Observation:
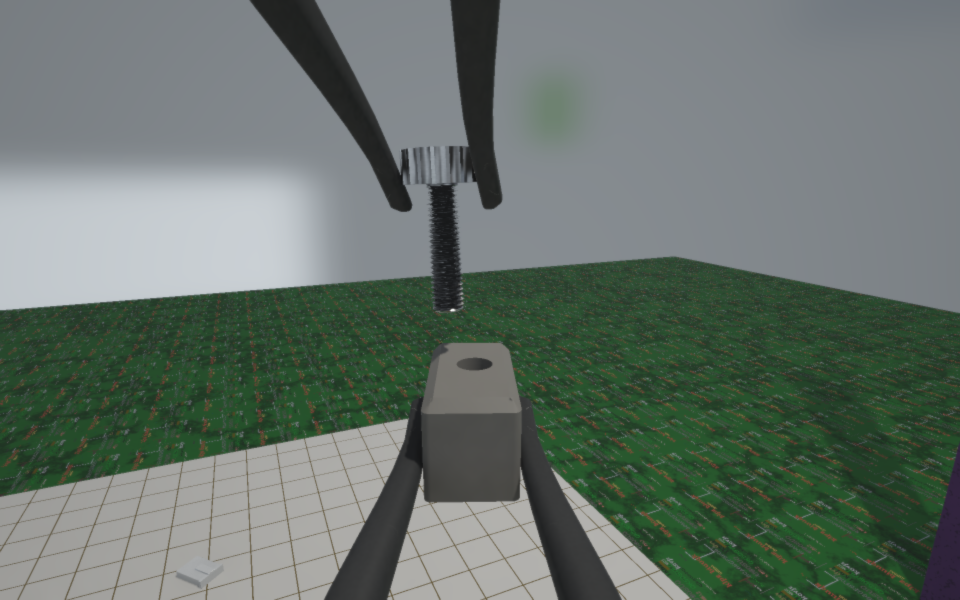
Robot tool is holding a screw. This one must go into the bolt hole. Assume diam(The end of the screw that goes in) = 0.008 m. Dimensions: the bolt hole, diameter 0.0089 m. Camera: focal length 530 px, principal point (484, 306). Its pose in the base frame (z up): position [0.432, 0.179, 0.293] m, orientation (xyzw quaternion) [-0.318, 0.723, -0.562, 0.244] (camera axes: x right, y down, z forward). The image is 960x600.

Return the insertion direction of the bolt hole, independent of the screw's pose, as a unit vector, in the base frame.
[0.00, 0.00, -1.00]
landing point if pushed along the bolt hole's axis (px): (449, 352)
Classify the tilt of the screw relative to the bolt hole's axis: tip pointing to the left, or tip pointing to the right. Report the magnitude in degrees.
right, 2°
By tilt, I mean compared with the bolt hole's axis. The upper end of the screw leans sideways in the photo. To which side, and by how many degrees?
Left, 2°
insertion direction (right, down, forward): [0.00, 0.97, 0.25]
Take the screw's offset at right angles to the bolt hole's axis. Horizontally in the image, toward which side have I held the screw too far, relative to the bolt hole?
The left.
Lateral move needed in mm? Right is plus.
6.4 mm
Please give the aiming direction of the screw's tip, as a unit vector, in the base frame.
[-0.05, -0.01, -1.00]
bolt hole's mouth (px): (474, 363)
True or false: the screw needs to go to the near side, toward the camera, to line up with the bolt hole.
True
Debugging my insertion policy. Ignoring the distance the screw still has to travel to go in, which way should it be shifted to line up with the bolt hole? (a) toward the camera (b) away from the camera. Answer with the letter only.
a
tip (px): (448, 309)
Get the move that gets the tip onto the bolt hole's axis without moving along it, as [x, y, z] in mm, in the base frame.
[-10.4, 0.4, 0.0]
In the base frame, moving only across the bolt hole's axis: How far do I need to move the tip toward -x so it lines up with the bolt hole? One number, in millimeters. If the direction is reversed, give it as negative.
10.4
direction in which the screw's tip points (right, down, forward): [0.04, 0.98, 0.22]
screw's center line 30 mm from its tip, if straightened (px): (446, 188)
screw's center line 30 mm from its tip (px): (442, 188)
